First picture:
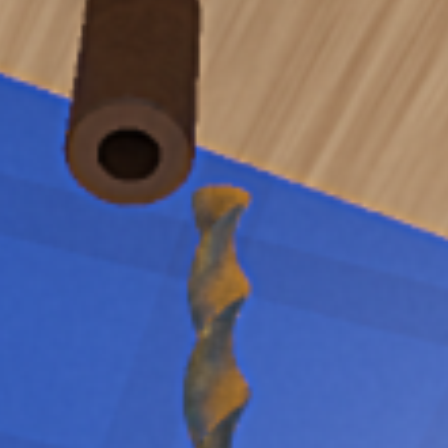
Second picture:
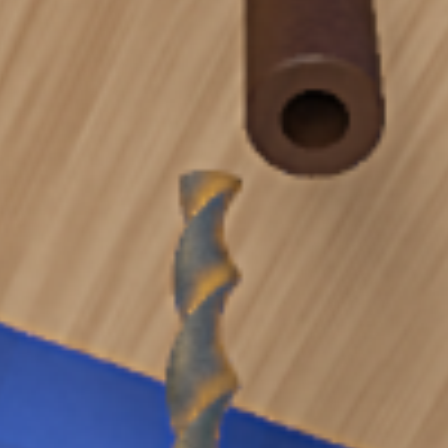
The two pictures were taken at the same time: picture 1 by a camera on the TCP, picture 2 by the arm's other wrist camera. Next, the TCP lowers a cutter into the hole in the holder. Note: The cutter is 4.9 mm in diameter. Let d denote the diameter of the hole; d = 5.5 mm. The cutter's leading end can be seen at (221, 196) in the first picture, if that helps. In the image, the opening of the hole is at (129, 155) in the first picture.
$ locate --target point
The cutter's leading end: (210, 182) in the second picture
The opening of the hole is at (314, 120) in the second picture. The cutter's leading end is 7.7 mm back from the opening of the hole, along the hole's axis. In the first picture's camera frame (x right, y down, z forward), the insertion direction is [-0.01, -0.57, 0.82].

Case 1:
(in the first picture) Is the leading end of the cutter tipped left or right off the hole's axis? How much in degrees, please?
0°
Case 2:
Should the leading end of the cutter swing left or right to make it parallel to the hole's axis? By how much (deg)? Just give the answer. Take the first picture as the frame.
0°
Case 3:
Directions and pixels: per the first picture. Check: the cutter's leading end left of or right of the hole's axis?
Right
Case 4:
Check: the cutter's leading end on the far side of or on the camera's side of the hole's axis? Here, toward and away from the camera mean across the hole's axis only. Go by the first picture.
Camera's side
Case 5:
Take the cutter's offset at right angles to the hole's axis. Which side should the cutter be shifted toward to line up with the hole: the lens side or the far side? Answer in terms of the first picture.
the far side
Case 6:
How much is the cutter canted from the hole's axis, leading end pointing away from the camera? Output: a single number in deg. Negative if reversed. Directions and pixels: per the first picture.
0
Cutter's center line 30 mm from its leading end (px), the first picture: (215, 444)
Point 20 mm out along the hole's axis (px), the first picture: (115, 298)
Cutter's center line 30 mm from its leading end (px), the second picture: (201, 434)
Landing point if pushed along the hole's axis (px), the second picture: (212, 130)
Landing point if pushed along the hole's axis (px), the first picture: (223, 144)
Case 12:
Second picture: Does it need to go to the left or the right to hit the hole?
right
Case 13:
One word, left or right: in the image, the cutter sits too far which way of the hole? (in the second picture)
left
